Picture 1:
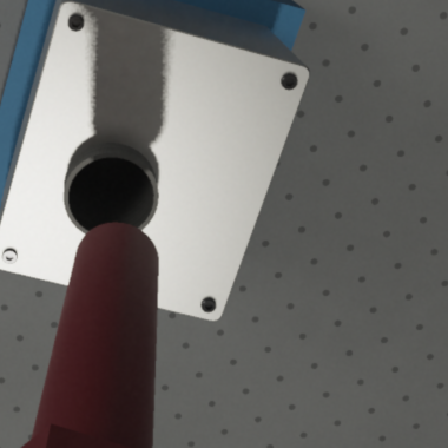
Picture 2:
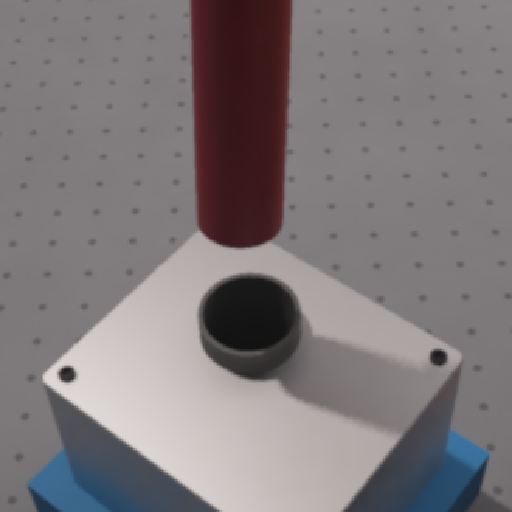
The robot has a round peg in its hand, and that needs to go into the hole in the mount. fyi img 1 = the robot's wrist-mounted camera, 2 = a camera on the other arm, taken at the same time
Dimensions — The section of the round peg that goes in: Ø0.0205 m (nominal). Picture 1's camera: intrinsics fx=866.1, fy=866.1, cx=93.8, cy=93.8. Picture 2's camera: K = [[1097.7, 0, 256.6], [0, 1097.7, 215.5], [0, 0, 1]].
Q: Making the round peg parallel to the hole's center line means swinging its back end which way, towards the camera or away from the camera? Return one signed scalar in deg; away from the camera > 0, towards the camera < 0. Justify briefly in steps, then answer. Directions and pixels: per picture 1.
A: If it were straight, the round peg would be seen about 28° from end-on
It's seen about 27° from end-on
Its back end leans 28 - 27 = 1° towards the camera, so its tip points away from the camera
So: 1
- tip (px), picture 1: (117, 261)
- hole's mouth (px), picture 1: (111, 197)
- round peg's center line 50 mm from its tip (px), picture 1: (100, 384)
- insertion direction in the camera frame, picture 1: [-0.02, -0.29, 0.96]
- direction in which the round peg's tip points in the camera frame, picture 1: [0.09, -0.28, 0.96]
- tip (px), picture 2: (240, 218)
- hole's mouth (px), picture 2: (249, 313)
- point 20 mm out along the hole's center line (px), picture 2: (246, 264)
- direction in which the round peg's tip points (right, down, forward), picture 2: [-0.01, 0.74, 0.67]
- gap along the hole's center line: 36.6 mm
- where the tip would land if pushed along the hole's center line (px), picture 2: (246, 312)
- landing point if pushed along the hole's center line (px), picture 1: (111, 200)
